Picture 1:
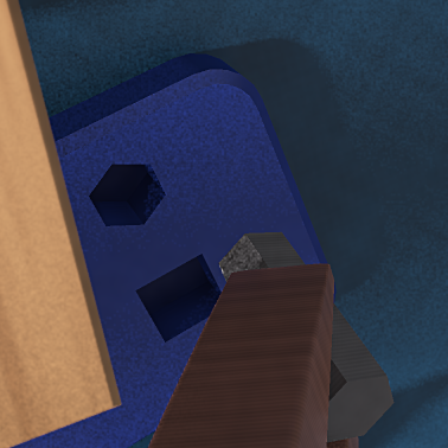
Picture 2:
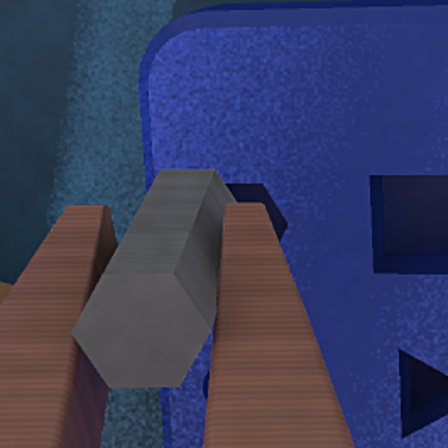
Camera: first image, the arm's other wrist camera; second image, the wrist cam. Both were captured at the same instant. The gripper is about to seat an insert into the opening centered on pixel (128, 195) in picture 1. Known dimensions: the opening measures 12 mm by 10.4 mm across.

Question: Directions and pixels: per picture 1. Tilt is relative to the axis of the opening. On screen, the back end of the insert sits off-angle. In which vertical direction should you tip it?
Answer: Up
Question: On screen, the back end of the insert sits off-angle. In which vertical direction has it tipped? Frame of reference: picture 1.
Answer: Down
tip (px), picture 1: (255, 261)
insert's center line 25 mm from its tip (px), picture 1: (337, 382)
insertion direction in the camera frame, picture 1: [-0.53, -0.40, 0.75]
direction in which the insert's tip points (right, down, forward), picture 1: [-0.52, -0.54, 0.66]
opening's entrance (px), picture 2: (240, 224)
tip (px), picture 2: (189, 214)
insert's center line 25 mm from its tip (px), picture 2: (150, 308)
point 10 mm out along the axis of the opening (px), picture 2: (219, 247)
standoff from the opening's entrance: 28.9 mm
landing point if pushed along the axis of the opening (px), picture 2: (258, 154)
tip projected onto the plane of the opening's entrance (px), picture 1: (185, 182)
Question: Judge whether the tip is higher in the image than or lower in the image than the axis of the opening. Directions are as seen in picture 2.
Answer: higher
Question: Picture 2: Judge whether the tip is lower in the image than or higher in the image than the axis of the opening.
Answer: higher
